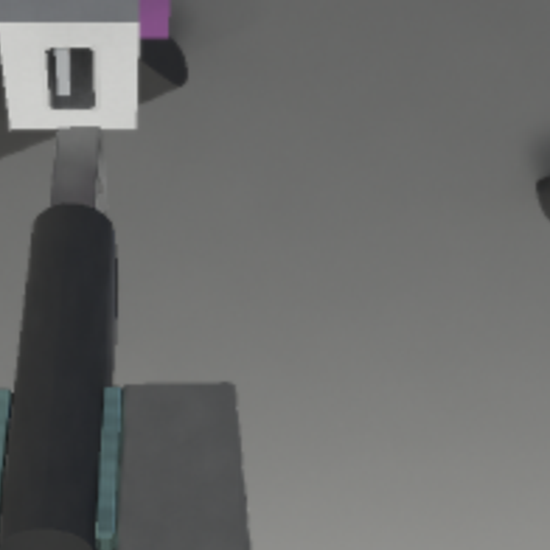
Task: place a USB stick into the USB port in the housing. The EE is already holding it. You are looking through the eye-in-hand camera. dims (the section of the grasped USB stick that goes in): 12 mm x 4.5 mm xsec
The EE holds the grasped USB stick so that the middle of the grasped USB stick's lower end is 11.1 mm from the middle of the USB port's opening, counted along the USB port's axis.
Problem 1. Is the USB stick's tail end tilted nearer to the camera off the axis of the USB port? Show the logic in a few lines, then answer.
If it were straight, the USB stick would be seen about 62° from end-on
It's seen about 45° from end-on
Its tail end leans 62 - 45 = 17° nearer to the camera, so its leading end points further from the camera
Final answer: Yes
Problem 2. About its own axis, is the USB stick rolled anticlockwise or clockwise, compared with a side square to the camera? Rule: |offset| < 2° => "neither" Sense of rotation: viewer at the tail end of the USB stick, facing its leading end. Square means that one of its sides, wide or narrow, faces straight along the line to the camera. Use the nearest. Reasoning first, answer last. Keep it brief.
Across its leading end, its midline runs from (62, 167) to (105, 166)
Square to the camera, that would run from (62, 165) to (105, 169)
So it's rolled about 8° anticlockwise
Final answer: Anticlockwise
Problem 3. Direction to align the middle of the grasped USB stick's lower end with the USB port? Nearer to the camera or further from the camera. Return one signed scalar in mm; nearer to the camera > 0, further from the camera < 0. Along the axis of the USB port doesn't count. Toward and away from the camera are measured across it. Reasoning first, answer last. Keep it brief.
Leading end at (83, 167), USB port at (71, 79)
Gap along the axis ≈ 11.1 mm
Pushed straight in, it lands at (83, 76)
Its miss has a component of 2.7 px nearer to the camera
Scale that way ≈ 4.85 px/mm
Offset = 2.7 / 4.85 = 0.6 mm
Final answer: -0.6
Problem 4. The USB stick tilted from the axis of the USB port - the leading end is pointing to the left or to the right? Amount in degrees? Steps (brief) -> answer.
Leading end at (83, 167)
30 mm back along its center line: (64, 400)
If it were straight, that would be at (84, 445)
The difference has a component of 19.5 px to the left
At about 10.9 px/mm, that's 19.5 / 10.9 = 1.8 mm
Its tail end leans asin(1.8 / 30) = 3° that way, so its leading end points to the right
Final answer: 3° right
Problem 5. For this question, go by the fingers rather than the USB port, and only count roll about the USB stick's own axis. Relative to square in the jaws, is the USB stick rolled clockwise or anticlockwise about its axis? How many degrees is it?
0°
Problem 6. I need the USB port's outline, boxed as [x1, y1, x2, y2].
[45, 47, 95, 108]
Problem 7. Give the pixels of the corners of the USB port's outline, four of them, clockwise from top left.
(45, 47), (93, 47), (95, 108), (49, 108)
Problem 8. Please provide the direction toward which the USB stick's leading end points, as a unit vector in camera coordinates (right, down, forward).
[-0.02, -0.70, 0.72]
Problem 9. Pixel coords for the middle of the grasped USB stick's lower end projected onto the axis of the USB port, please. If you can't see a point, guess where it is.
(70, 169)
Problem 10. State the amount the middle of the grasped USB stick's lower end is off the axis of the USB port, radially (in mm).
1.5
